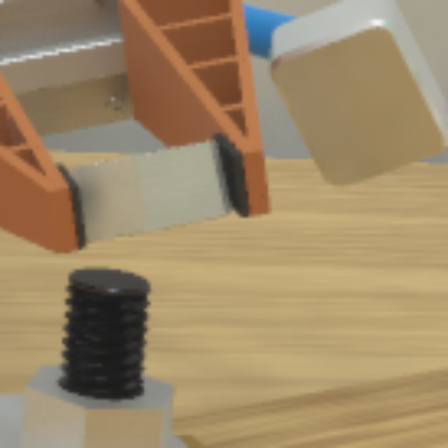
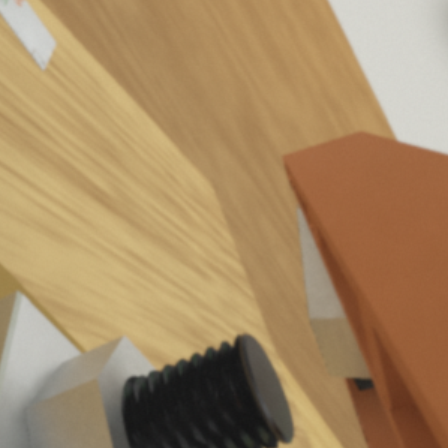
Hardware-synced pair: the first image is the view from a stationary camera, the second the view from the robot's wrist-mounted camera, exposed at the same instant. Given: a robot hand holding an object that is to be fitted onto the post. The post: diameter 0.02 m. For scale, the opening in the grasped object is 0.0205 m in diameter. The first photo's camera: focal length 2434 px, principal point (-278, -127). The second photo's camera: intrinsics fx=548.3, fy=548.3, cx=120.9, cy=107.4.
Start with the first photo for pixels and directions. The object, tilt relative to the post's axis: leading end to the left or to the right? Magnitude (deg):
16.5° right

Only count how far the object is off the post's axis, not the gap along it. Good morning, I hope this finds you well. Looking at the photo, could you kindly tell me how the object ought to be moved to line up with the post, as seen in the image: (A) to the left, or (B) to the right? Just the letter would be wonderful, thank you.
A

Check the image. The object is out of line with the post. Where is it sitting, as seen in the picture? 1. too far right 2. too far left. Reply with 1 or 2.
1

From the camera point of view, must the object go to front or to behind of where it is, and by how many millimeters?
To behind, 12 mm

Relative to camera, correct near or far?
Far

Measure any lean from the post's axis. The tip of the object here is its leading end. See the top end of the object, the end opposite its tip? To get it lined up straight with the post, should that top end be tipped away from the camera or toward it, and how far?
Toward the camera, 11.7 degrees.

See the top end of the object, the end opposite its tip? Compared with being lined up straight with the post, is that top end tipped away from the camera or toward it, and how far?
Away from the camera, 11.7 degrees.
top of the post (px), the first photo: (109, 278)
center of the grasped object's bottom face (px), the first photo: (159, 227)
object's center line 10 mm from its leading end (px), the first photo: (150, 184)
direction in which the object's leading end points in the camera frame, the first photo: [0.19, 0.97, -0.14]
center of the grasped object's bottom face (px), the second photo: (316, 272)
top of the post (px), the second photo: (270, 384)
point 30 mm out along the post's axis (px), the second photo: (430, 323)
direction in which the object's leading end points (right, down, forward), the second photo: [-0.89, 0.17, 0.42]
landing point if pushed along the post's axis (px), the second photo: (242, 304)
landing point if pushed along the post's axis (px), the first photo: (153, 296)
